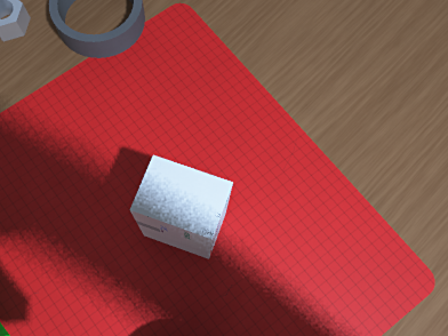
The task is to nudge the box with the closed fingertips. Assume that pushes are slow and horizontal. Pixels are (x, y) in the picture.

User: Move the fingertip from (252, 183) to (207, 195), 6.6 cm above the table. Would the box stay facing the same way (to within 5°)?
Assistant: Yes
